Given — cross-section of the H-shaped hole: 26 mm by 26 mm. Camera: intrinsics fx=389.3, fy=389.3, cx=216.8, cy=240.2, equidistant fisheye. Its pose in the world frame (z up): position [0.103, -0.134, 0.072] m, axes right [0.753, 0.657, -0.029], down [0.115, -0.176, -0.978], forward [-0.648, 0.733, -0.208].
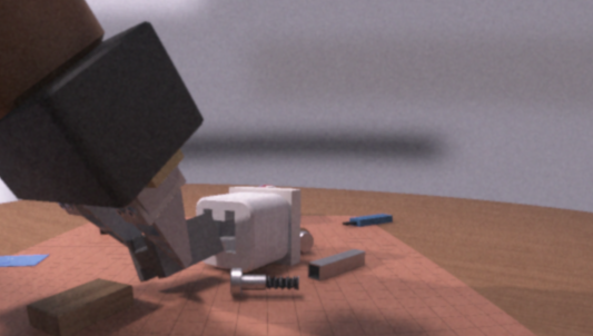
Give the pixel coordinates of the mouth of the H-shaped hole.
(218, 230)

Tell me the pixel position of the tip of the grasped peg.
(205, 234)

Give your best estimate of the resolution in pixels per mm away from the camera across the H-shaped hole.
1.2

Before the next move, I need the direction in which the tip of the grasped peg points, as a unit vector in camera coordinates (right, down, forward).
[0.65, -0.29, 0.70]

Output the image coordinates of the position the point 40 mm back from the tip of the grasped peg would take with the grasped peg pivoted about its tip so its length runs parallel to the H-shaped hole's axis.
(155, 246)

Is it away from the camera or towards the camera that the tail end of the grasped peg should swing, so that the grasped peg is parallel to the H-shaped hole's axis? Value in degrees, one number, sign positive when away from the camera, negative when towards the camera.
-2.2

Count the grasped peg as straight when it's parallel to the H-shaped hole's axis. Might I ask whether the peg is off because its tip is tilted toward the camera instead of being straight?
Yes

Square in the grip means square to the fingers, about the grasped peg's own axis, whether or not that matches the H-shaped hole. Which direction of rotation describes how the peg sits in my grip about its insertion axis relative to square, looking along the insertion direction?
Counterclockwise

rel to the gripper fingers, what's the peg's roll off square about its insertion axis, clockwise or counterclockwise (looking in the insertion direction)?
counterclockwise

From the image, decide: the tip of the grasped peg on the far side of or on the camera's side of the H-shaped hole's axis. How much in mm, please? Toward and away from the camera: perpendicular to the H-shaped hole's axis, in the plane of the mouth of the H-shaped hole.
far side, 3 mm

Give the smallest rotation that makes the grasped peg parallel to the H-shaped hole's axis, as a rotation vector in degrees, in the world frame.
[-7, 0, 0]

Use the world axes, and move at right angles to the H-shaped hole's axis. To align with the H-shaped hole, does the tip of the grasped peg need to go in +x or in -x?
+x

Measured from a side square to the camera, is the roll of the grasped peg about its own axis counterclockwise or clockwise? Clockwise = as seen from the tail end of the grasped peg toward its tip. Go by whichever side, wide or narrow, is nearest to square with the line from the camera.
clockwise

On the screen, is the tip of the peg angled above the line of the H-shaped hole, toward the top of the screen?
Yes

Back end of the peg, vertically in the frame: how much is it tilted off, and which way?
6.2°, down

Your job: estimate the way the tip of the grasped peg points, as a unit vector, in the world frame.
[0.01, 0.99, 0.11]

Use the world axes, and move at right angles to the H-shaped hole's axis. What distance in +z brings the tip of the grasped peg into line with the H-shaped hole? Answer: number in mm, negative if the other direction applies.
1

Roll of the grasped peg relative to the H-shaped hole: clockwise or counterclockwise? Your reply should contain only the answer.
counterclockwise

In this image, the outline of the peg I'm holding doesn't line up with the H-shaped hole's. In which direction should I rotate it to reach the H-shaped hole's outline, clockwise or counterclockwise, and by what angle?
Clockwise, 17.5°.

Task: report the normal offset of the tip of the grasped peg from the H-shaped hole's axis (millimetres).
3 mm
